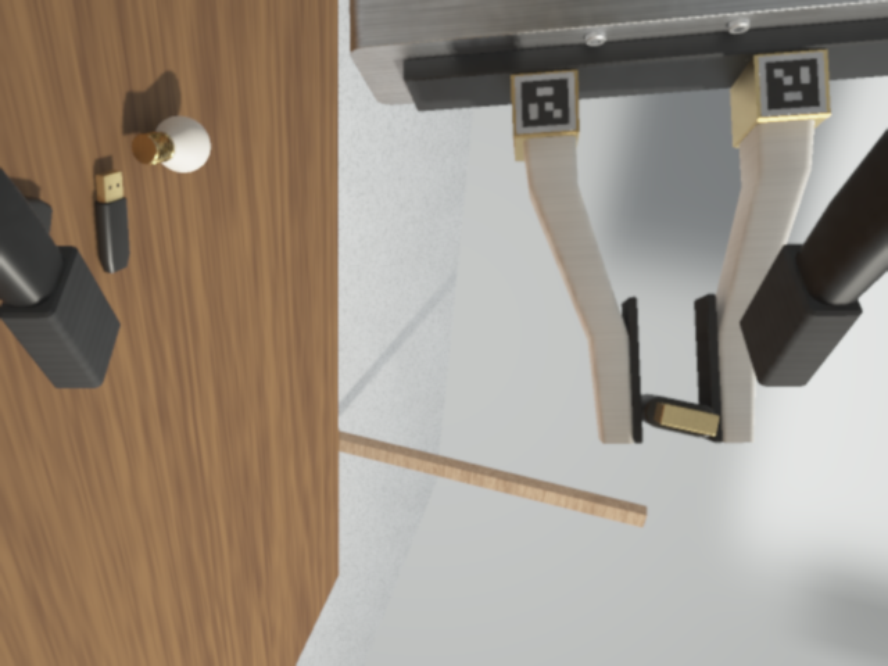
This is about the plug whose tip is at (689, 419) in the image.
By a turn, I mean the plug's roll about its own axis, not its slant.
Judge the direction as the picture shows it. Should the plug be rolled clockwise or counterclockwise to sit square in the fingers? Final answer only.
Counterclockwise

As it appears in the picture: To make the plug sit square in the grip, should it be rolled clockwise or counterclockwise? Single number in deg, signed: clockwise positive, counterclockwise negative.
-14

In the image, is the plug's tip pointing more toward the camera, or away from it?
Toward
